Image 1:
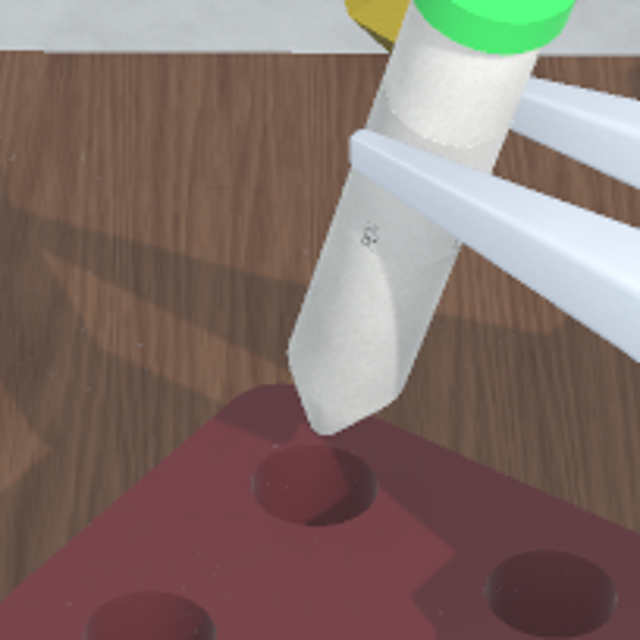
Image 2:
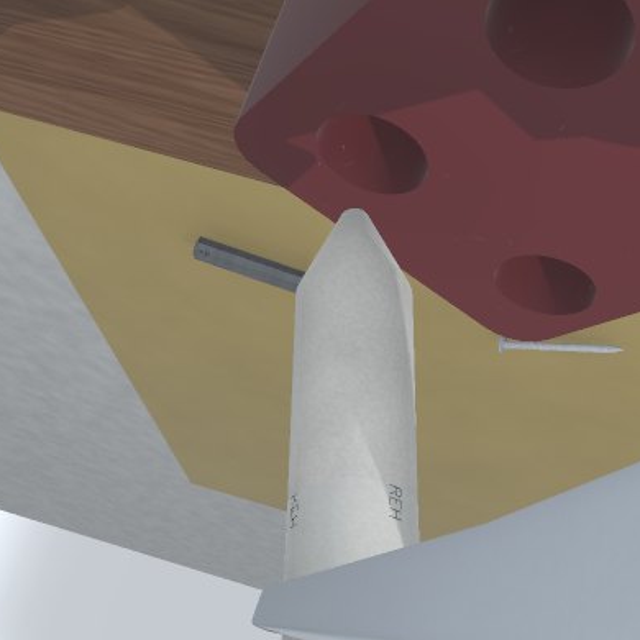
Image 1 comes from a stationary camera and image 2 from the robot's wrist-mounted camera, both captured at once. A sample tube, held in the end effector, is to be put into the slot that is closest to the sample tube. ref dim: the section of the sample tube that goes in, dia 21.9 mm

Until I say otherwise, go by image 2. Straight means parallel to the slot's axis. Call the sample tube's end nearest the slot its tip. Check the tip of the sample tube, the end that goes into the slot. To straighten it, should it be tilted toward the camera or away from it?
Toward the camera
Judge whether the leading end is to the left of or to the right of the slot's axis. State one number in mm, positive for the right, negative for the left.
1
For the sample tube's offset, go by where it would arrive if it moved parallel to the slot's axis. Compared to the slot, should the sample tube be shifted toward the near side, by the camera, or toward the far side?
Toward the far side, 2 mm.
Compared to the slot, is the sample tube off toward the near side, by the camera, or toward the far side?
Toward the near side, 2 mm.
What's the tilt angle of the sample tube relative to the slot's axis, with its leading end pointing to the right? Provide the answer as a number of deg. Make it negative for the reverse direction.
-14
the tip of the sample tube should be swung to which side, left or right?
right
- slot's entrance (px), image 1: [314, 484]
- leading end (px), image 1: [324, 423]
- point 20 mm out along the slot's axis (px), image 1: [316, 399]
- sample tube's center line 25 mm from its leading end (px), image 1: [354, 344]
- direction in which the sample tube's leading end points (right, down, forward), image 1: [-0.17, 0.60, 0.78]
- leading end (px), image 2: [354, 218]
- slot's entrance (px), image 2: [371, 156]
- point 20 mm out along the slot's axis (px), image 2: [341, 240]
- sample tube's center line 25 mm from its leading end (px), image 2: [353, 321]
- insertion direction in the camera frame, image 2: [0.31, -0.92, 0.23]
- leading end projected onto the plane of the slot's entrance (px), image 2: [377, 152]
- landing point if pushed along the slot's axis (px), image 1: [322, 489]
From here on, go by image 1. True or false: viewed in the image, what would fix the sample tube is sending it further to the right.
False
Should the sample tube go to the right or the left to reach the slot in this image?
The left
